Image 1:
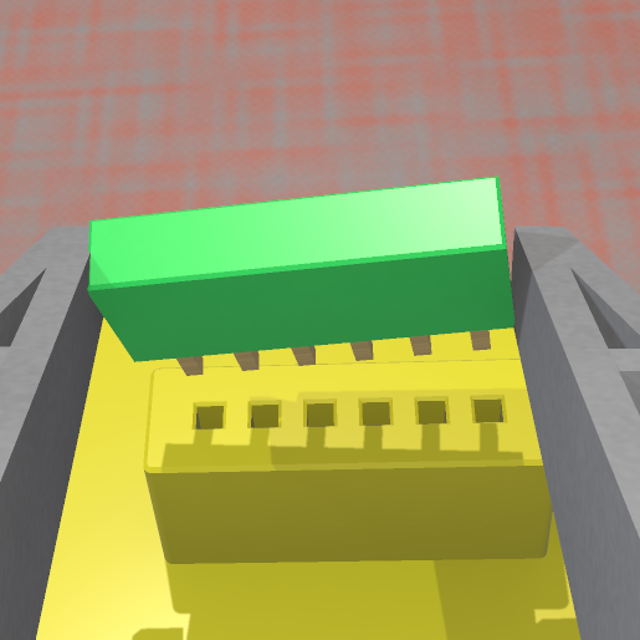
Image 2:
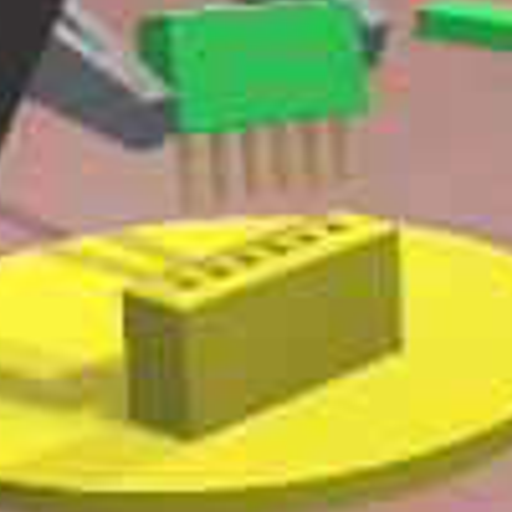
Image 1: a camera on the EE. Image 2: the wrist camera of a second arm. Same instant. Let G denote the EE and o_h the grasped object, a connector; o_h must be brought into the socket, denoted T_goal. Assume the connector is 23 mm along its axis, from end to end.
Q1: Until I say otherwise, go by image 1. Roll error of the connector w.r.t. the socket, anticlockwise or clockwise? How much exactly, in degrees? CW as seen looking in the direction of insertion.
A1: 0.0°
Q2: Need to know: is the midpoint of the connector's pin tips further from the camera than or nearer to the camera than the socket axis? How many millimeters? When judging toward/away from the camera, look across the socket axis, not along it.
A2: further, 0.9 mm
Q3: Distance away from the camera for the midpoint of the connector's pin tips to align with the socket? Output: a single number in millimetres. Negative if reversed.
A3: -0.9
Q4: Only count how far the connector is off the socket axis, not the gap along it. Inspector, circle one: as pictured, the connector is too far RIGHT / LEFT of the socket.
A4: Left
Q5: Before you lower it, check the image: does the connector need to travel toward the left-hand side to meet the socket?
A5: No
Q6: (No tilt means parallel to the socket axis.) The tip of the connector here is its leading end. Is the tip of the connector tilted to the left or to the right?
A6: The tip is tilted to the right.
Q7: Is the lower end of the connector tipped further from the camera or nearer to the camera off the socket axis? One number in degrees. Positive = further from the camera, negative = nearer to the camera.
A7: 13.3
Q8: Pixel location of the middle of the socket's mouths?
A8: x=348, y=412
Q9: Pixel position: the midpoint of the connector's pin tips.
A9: x=335, y=354
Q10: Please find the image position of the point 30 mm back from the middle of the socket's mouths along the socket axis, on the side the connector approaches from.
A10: x=337, y=185
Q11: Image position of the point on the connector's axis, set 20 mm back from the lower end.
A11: x=296, y=251
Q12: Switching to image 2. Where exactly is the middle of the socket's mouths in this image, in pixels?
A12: x=265, y=254
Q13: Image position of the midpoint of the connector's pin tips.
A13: x=272, y=194
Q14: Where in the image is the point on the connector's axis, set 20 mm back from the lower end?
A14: x=252, y=31
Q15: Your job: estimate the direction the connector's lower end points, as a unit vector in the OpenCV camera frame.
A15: [0.12, 0.99, -0.06]
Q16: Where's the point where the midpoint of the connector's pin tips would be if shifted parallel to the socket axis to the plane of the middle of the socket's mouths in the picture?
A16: x=274, y=253
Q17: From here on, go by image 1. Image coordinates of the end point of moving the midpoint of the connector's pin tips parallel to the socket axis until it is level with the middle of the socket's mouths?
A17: x=338, y=404
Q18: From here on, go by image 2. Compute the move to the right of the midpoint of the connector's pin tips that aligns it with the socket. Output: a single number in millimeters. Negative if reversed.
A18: -1.2
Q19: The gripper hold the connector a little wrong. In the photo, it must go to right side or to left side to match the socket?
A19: Left side
